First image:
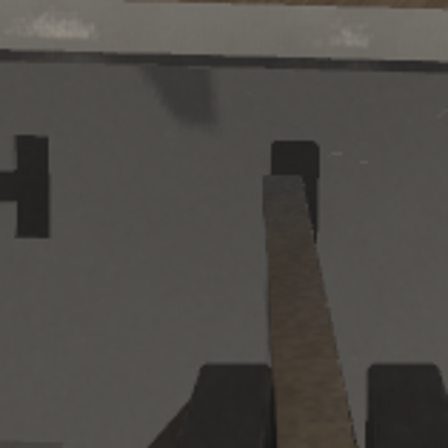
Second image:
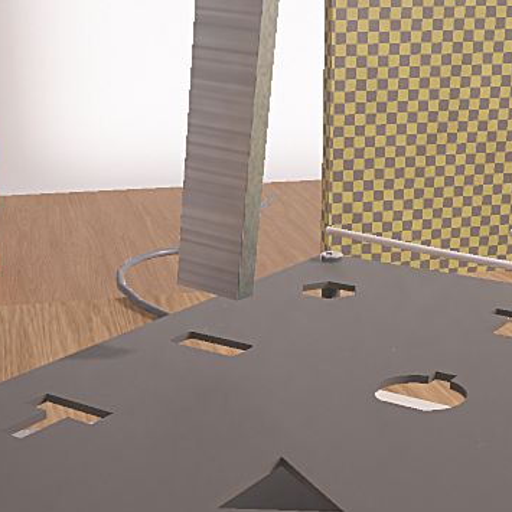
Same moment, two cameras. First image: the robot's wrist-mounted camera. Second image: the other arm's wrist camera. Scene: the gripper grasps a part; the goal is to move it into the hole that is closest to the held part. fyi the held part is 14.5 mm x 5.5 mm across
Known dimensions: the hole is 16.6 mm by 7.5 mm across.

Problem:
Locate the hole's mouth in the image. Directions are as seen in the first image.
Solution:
[293, 194]
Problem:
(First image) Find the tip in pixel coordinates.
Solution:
[282, 225]
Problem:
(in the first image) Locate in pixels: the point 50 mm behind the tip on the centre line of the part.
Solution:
[298, 381]
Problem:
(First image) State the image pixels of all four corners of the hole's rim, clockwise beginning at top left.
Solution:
[270, 139], [319, 141], [317, 247], [268, 246]
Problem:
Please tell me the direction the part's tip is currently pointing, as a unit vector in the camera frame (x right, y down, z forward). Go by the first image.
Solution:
[-0.07, -0.21, 0.98]
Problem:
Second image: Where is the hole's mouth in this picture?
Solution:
[210, 343]
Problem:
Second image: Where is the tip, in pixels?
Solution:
[214, 289]
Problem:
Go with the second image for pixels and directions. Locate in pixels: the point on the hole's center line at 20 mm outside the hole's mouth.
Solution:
[208, 245]
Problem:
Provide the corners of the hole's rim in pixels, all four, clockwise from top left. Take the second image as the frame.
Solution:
[167, 340], [190, 330], [255, 345], [233, 356]
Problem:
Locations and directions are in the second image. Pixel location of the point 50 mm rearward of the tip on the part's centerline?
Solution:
[235, 18]
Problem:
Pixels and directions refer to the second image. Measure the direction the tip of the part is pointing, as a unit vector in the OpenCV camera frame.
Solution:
[-0.09, 0.93, 0.36]
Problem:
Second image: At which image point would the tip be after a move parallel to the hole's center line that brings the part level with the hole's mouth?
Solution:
[215, 347]
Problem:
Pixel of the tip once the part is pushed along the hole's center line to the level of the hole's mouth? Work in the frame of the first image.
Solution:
[285, 208]
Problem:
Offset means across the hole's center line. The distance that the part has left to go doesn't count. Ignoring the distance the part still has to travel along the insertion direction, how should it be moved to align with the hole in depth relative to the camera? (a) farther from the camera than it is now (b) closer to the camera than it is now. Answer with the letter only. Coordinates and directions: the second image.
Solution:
a
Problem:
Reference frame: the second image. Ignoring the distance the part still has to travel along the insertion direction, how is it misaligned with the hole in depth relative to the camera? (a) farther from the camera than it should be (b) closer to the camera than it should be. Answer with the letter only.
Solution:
b
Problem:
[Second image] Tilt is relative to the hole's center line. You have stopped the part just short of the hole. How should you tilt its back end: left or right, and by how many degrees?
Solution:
Left, 6°
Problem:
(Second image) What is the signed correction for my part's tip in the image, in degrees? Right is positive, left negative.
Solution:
6°
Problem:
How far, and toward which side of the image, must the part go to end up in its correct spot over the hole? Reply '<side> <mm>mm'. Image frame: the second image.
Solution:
left 1mm
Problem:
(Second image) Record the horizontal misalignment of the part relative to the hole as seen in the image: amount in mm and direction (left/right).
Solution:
1 mm right
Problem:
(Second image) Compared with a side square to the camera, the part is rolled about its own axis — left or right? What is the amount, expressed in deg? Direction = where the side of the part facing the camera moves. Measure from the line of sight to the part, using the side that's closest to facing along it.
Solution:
left, 34°
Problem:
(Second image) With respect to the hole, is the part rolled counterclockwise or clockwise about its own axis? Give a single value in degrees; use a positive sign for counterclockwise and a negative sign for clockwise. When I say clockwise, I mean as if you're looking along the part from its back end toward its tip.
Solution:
2
